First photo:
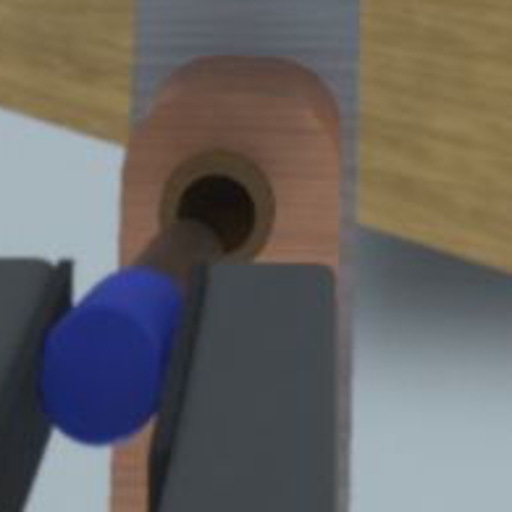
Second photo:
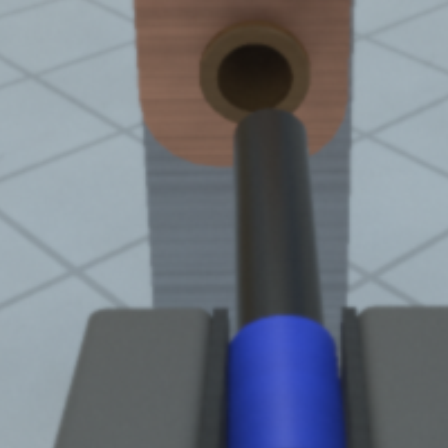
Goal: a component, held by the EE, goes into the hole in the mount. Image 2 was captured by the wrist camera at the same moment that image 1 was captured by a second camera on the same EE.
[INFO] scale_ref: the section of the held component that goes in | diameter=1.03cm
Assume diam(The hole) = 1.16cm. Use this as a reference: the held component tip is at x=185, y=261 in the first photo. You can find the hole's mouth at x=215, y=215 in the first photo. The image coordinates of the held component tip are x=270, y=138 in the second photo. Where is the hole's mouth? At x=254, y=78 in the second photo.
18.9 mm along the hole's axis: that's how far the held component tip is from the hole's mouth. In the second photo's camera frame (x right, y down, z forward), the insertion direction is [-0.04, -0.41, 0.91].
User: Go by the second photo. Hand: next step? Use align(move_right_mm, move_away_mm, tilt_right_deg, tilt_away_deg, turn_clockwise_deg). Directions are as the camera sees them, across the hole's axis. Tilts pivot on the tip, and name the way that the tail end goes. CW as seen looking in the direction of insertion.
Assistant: align(-2.3, -0.1, -2, -9, 0)
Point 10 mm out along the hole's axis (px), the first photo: x=208, y=239
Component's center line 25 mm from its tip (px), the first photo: x=154, y=302
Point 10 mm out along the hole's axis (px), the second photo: x=254, y=108
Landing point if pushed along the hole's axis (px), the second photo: x=269, y=78
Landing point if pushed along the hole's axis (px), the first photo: x=200, y=214

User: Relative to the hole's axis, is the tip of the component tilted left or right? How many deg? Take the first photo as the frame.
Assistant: 4.1° right

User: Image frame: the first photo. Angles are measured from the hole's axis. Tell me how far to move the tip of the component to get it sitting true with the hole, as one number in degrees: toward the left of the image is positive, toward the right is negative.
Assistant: 4.1°
